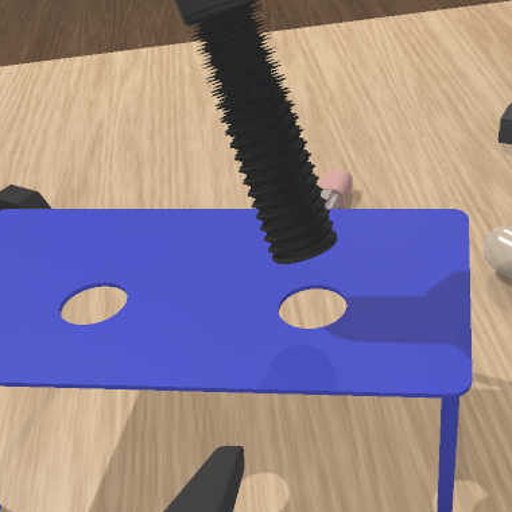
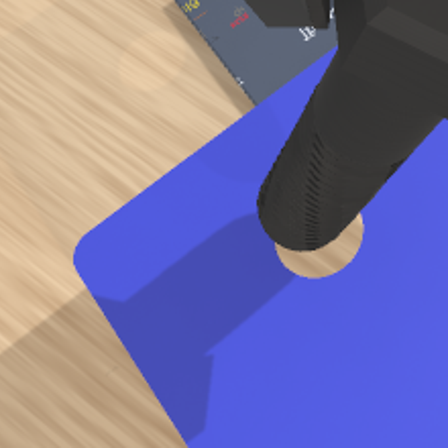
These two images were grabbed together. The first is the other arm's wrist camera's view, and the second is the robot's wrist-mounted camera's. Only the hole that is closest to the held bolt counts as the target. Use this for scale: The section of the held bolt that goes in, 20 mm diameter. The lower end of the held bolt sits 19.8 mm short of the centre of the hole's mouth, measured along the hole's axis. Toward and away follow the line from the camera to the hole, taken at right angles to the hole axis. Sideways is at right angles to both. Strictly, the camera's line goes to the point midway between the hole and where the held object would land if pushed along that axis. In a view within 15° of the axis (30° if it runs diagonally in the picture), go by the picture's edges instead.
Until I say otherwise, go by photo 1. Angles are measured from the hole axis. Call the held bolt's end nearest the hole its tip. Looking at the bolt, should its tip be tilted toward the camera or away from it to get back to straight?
away
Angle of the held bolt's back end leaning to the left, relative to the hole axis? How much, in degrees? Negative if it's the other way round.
+11
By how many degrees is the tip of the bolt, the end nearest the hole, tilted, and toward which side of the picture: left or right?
11° to the right
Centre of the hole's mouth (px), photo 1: [312, 306]
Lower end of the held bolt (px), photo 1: [305, 250]
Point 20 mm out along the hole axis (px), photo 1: [304, 250]
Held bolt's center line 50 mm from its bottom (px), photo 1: [239, 60]
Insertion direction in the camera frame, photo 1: [0.05, 0.68, 0.73]
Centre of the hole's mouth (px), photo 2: [318, 231]
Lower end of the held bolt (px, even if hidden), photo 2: [302, 206]
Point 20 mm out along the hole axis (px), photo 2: [302, 205]
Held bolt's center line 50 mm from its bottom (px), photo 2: [356, 131]
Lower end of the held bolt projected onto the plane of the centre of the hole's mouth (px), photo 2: [318, 232]
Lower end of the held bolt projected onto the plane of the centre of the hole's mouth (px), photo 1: [313, 305]
